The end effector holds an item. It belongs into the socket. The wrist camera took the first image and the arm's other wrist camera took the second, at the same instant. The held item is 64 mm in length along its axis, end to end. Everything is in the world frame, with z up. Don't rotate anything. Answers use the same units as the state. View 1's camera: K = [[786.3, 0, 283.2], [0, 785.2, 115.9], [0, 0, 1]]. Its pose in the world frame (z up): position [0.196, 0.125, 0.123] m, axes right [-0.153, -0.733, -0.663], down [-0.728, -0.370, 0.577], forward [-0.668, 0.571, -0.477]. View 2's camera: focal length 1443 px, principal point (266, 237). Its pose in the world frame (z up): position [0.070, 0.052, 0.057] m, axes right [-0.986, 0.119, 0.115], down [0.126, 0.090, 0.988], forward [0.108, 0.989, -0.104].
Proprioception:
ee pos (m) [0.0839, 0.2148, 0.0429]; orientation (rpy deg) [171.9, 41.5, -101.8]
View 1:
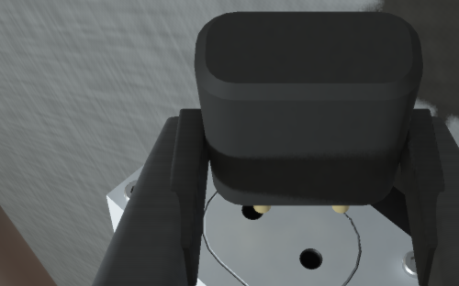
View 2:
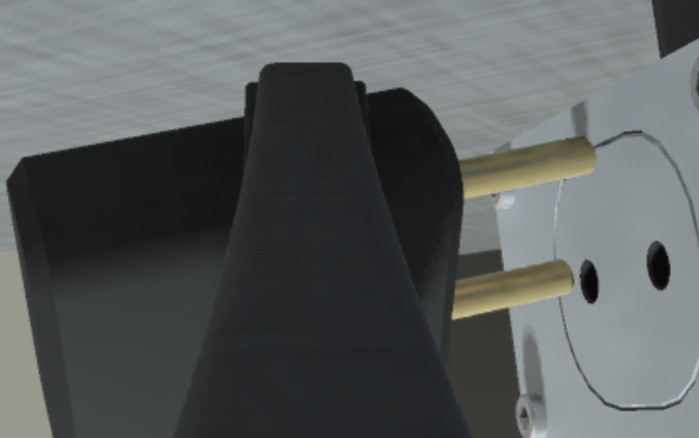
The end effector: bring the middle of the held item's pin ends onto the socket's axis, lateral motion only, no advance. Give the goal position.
[0.0838, 0.2145, 0.0501]

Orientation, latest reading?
[171.9, 41.5, -101.8]
